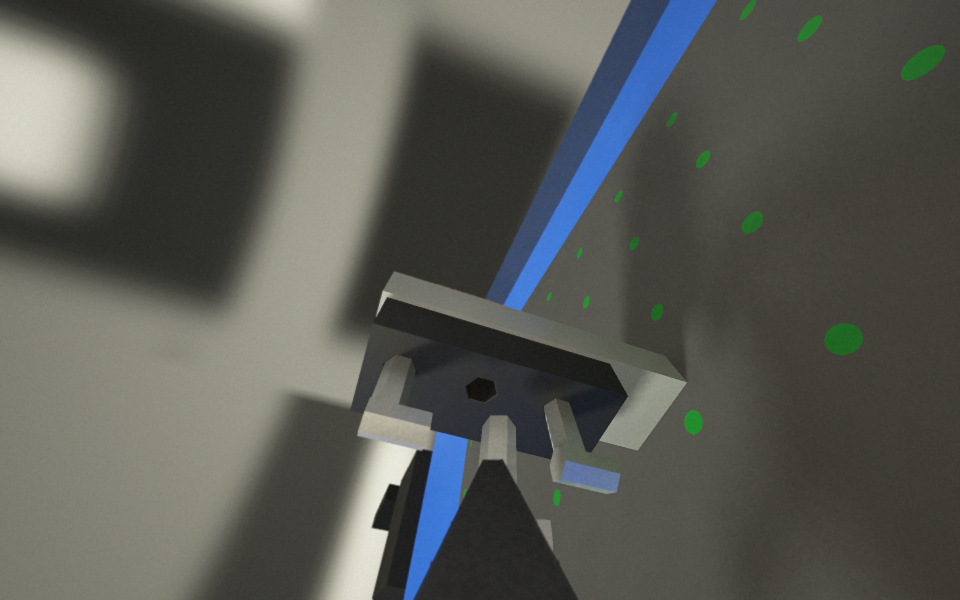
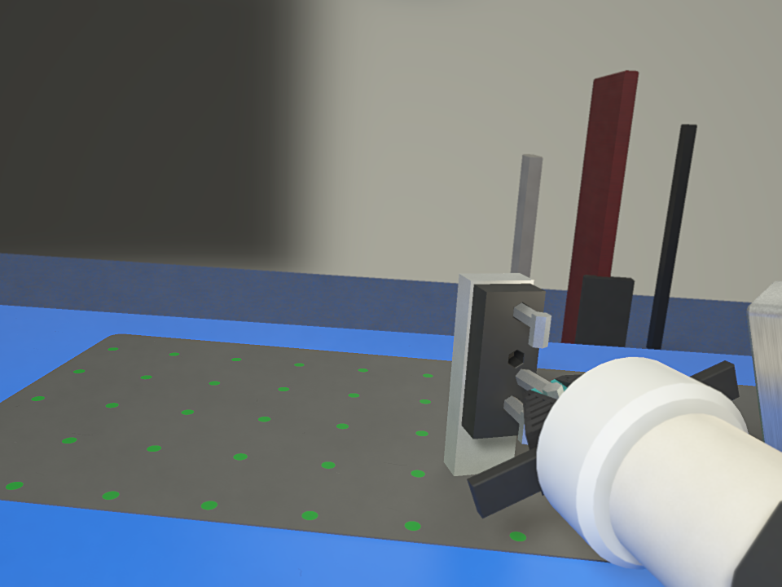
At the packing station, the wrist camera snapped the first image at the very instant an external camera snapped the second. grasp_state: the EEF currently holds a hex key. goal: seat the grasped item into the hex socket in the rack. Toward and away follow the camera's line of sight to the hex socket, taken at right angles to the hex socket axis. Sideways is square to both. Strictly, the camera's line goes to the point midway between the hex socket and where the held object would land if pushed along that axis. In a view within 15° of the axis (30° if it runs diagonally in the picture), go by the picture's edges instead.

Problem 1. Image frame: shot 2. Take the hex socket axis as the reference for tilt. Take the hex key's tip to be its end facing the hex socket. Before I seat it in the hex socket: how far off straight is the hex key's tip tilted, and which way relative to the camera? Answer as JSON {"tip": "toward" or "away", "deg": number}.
{"tip": "away", "deg": 3.0}
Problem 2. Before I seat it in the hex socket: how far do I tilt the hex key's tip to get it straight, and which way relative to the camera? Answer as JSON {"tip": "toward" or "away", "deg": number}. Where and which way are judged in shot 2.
{"tip": "toward", "deg": 3.0}
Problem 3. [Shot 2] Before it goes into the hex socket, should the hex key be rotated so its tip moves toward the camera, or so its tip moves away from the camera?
It should be rotated so its tip moves toward the camera.
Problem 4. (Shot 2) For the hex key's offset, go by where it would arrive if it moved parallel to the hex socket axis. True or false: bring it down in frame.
False
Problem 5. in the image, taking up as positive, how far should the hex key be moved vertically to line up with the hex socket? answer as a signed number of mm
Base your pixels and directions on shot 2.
+4.9 mm
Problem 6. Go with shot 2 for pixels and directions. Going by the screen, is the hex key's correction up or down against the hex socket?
The correction is up on the screen.
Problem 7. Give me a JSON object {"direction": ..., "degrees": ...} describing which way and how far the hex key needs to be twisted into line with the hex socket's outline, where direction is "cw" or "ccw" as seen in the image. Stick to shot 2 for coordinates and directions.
{"direction": "cw", "degrees": 20.8}
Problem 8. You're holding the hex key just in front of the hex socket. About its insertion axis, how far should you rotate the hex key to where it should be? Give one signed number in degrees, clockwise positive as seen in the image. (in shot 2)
+20.8°
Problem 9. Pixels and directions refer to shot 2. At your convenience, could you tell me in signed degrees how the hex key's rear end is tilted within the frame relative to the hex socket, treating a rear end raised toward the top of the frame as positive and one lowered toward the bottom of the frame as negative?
+4.1°
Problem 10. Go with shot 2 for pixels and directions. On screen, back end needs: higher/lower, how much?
Lower, 4.1°
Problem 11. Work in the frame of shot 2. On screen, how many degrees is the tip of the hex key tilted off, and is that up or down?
4.1°, down
